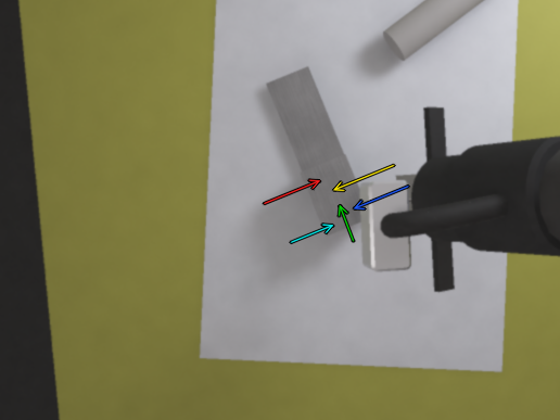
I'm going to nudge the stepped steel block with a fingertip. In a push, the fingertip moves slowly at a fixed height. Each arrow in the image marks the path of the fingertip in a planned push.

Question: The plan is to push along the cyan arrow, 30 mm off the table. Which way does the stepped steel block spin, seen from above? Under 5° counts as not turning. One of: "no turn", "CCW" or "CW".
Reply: CCW
